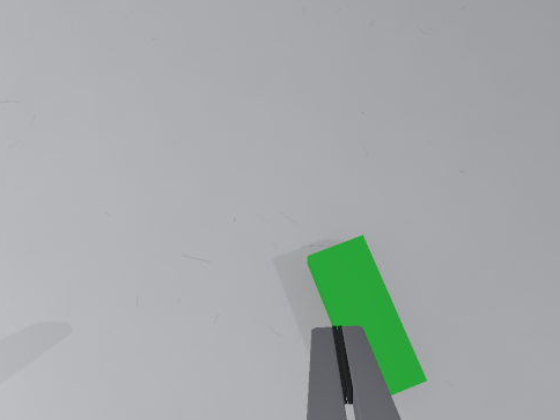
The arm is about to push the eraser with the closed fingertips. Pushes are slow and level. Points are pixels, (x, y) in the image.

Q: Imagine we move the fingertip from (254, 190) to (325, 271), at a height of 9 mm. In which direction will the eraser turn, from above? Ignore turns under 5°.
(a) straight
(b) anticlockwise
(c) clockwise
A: a
